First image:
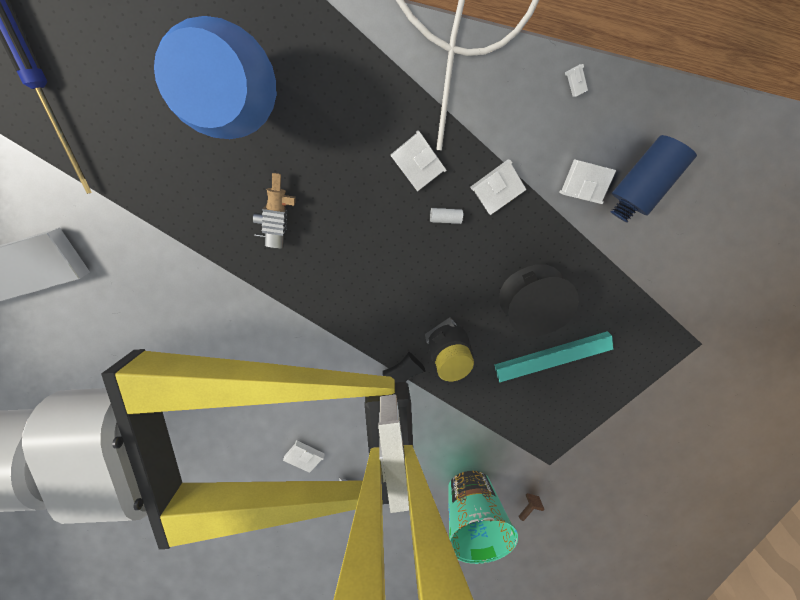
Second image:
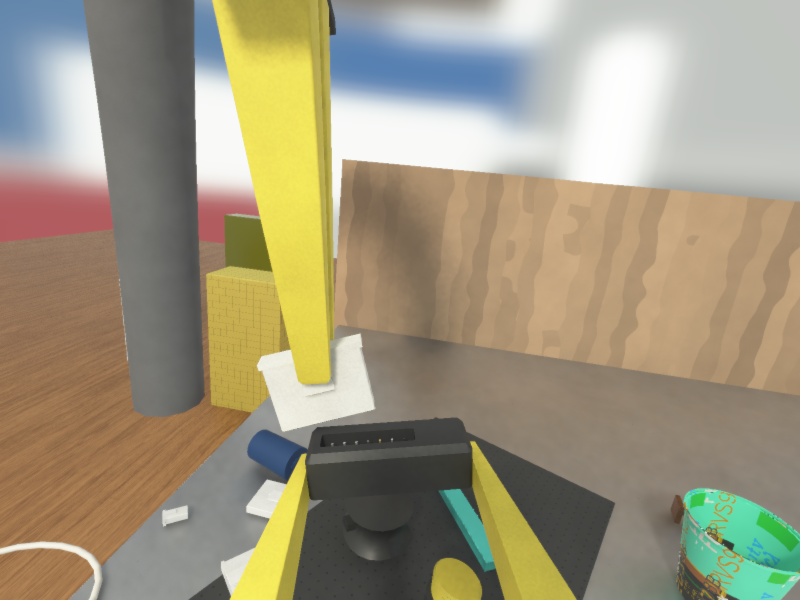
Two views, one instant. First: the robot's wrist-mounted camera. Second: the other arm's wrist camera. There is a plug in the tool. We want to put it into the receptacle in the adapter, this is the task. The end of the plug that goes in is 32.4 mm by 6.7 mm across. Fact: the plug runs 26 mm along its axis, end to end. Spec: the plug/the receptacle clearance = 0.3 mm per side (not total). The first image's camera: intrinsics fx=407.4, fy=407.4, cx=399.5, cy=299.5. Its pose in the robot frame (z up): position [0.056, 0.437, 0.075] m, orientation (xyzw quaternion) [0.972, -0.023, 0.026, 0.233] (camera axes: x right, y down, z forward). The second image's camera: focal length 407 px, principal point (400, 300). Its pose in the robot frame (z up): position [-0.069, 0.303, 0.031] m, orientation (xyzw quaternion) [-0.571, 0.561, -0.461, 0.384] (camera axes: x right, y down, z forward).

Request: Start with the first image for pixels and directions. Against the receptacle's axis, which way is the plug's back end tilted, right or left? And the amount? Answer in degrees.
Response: 1° left

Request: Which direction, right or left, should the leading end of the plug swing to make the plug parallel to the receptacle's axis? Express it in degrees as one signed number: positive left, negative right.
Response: +1

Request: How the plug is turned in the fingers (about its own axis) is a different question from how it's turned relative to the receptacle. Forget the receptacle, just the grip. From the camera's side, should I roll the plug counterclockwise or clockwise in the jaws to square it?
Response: clockwise

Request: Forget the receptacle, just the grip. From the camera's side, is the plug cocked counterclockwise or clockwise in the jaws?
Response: counterclockwise

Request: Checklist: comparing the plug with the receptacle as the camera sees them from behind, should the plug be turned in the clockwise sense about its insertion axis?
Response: Yes

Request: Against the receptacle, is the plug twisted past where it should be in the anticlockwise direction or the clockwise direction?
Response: anticlockwise

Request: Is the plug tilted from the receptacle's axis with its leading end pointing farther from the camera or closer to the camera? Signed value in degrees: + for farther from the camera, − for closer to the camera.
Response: +9

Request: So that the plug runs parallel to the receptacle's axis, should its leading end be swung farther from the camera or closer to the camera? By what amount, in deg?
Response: 9° closer

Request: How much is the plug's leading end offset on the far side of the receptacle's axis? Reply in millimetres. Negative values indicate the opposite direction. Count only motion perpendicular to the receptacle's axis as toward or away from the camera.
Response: -12.9

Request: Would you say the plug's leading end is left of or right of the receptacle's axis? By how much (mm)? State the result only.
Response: 2.0 mm right
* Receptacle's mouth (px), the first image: (389, 444)
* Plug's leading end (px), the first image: (392, 431)
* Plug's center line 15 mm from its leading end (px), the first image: (393, 451)
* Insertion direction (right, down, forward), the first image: [-0.06, -0.33, 0.94]
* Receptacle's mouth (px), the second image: (367, 437)
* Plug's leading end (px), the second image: (329, 415)
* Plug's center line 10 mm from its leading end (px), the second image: (322, 390)
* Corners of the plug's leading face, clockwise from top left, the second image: (285, 421), (374, 399), (375, 409), (282, 432)
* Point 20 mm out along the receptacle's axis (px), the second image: (364, 386)
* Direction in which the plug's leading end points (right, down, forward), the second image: [0.19, 0.93, 0.30]
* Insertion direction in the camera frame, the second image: [0.04, 0.96, 0.28]
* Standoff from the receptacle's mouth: 8.4 mm
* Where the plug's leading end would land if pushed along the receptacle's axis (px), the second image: (331, 436)
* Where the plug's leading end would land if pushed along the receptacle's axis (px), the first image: (392, 419)

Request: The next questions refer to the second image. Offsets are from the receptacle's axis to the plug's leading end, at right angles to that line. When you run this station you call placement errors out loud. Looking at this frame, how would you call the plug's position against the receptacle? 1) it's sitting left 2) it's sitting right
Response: 1
